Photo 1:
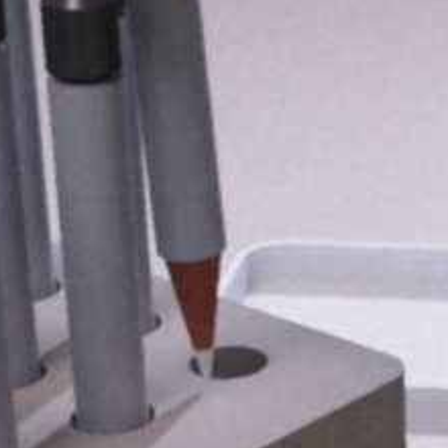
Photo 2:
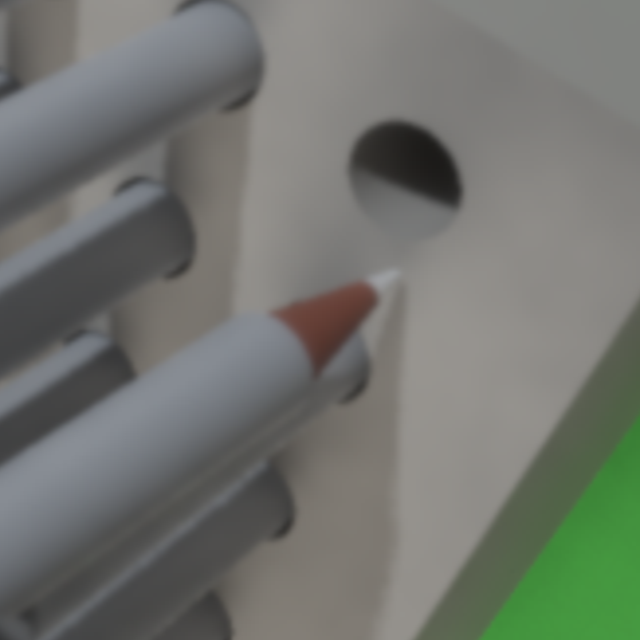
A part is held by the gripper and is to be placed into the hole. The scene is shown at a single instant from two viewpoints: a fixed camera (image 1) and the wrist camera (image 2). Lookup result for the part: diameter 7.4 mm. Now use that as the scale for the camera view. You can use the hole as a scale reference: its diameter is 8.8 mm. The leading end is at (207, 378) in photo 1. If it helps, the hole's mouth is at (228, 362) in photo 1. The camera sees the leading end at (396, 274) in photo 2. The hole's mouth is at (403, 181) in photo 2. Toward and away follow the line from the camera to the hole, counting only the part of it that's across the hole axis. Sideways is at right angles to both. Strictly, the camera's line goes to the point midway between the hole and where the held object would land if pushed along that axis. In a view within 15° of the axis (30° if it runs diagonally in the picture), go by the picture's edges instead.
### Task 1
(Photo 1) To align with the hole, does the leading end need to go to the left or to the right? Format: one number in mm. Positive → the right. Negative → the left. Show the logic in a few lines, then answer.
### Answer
Leading end at (207, 378), hole at (228, 362)
Gap along the axis ≈ 1.1 mm
Pushed straight in, it lands at (207, 387)
Its miss has a component of 22.3 px to the left
Scale that way ≈ 9.34 px/mm
Offset = 22.3 / 9.34 = 2.4 mm
=> 2.4
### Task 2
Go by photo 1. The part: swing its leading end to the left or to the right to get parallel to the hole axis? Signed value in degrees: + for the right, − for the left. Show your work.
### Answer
Leading end at (207, 378)
30 mm back along its center line: (176, 111)
If it were straight, that would be at (190, 111)
The difference has a component of 14.4 px to the left
At about 9.99 px/mm, that's 14.4 / 9.99 = 1.4 mm
Its rear end leans asin(1.4 / 30) = 3° that way, so its leading end points to the right
=> -3
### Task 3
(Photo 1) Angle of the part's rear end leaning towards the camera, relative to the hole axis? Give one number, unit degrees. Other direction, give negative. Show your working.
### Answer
If it were straight, the part would be seen about 65° from end-on
It's seen about 66° from end-on
Its rear end leans 66 - 65 = 1° further from the camera, so its leading end points nearer to the camera
=> -1
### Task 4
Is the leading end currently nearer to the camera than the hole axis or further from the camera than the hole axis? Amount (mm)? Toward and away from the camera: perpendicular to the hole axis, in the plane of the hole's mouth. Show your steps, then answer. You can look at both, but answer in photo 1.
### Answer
Photo 1: leading end at (207, 378), hole at (228, 362)
Photo 2: leading end at (396, 274), hole at (403, 181)
Let g be the gap along the axis, d the offset away from photo 1's camera, and s the offset to the right in photo 1
s ≈ -2.4 mm
In photo 1 it looks -1.6 mm out along the axis: 0.91 g + 0.42 d = -1.6
In photo 2 it looks 5.1 mm across the axis (down is positive): -0.95 d + 0.32 s = 5.1
Solving: g = 1.1 mm, d = -6.2 mm
=> 6.2 mm nearer
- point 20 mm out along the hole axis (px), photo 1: (218, 192)
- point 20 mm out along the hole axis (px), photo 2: (234, 297)
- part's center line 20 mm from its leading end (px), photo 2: (217, 397)
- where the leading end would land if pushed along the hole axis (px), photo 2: (404, 268)
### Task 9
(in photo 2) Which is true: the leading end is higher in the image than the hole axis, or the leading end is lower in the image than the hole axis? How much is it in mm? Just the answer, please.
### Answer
4.9 mm lower
